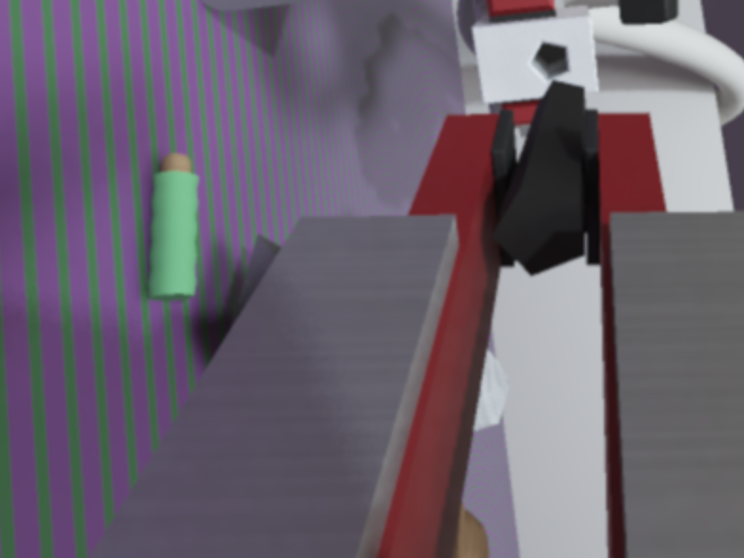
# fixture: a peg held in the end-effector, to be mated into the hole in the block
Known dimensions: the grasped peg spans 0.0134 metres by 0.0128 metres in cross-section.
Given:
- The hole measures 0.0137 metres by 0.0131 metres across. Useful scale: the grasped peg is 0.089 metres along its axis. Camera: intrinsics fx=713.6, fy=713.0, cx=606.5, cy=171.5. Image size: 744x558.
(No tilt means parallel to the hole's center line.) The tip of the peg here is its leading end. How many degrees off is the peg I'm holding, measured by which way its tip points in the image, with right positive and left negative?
2°
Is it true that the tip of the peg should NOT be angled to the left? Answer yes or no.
no
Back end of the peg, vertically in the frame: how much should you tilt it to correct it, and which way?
2°, down
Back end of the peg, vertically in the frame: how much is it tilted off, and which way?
2°, up
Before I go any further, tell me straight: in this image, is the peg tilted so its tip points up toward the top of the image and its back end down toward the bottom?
No
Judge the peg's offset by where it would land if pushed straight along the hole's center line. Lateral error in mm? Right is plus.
4 mm
